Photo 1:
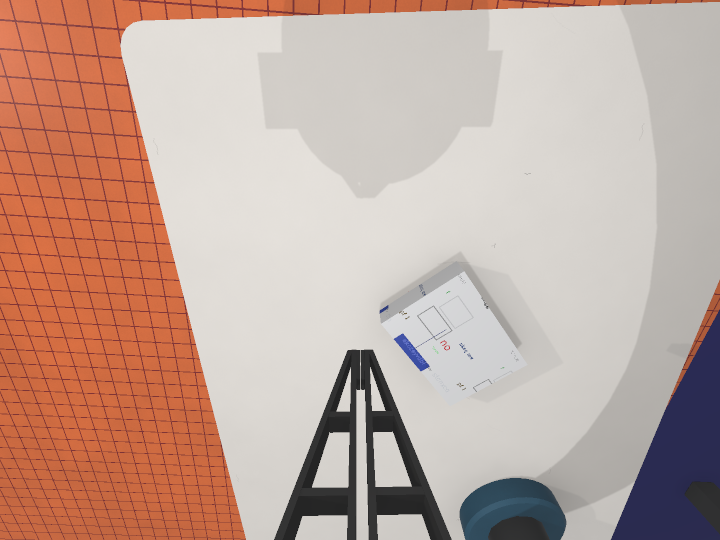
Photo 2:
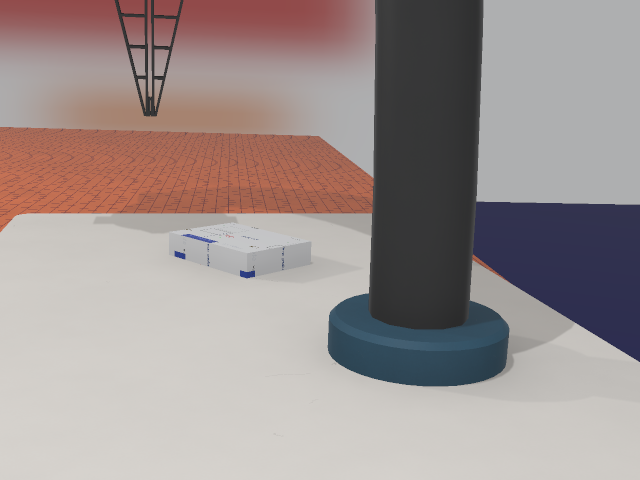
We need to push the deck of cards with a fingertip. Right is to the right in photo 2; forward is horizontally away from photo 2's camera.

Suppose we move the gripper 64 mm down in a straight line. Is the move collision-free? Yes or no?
Yes
